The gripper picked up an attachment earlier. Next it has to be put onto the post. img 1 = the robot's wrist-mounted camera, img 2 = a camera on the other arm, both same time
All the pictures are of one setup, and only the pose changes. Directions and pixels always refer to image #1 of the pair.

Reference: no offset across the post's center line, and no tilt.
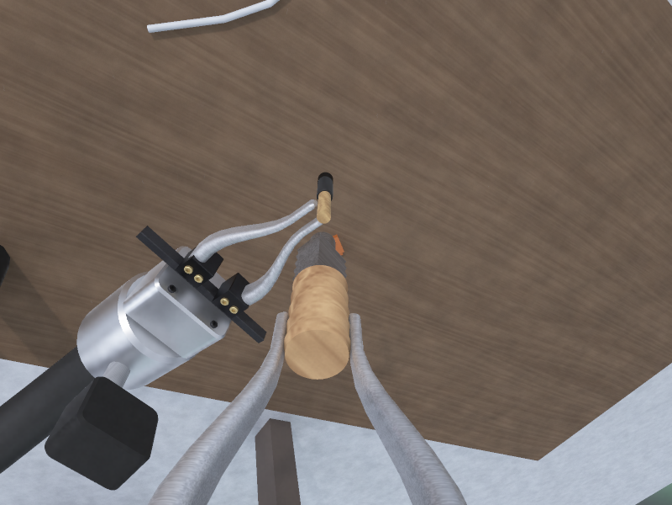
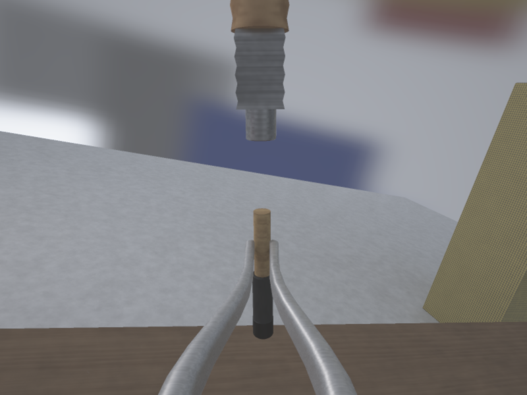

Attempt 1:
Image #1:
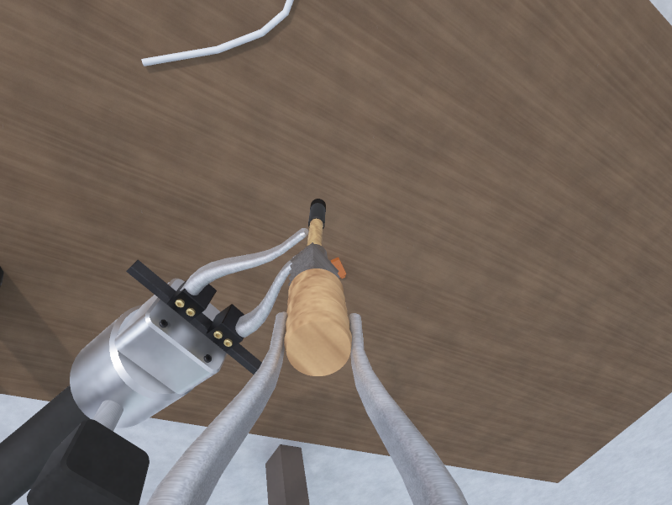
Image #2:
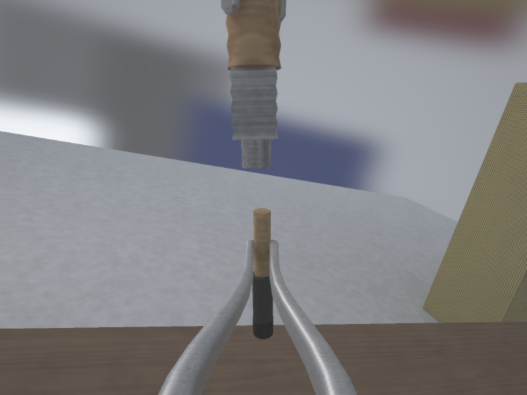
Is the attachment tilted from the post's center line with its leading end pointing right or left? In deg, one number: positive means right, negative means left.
-3
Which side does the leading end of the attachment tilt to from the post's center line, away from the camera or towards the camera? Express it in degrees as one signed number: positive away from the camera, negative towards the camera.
4
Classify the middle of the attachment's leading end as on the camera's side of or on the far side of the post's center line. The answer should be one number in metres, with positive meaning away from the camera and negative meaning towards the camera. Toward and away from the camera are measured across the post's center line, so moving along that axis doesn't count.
-0.0035
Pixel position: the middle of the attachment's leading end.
(314, 255)
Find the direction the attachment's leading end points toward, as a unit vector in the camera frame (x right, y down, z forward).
[-0.07, -0.36, 0.93]

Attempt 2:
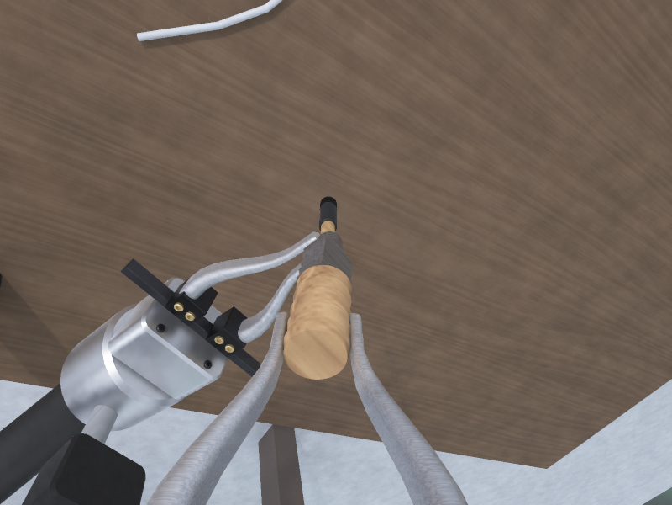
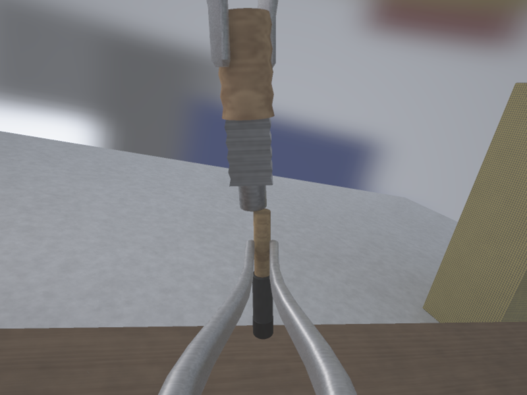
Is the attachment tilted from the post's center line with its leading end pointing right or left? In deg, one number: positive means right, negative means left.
3
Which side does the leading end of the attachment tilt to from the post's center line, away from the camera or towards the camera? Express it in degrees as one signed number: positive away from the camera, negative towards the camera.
0
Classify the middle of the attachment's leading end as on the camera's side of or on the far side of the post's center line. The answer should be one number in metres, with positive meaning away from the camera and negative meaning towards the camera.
-0.0058
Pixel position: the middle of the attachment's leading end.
(329, 243)
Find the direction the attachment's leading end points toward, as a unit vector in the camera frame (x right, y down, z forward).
[0.04, -0.47, 0.88]

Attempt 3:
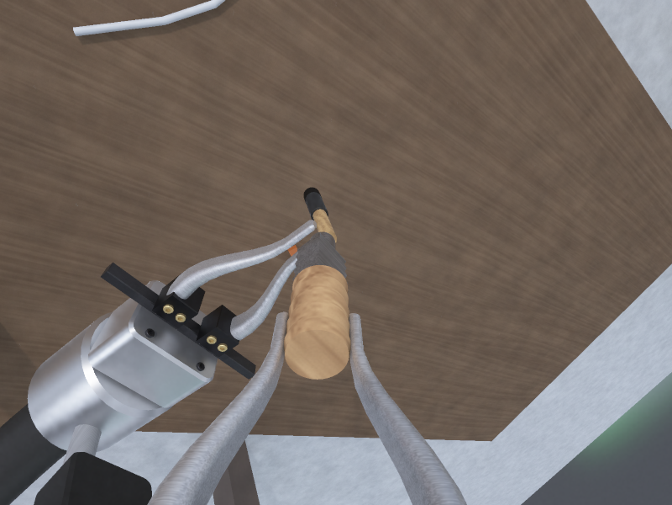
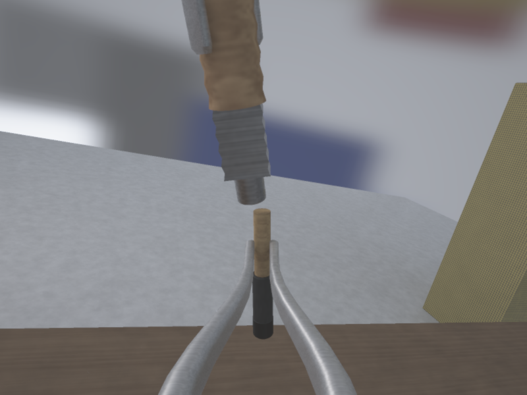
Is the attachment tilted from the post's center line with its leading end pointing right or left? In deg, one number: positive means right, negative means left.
10
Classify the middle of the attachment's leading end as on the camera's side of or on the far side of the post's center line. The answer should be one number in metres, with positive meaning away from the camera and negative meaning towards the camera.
-0.0028
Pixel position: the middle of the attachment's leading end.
(322, 243)
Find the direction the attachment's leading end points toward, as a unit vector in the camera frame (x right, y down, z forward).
[-0.01, -0.47, 0.88]
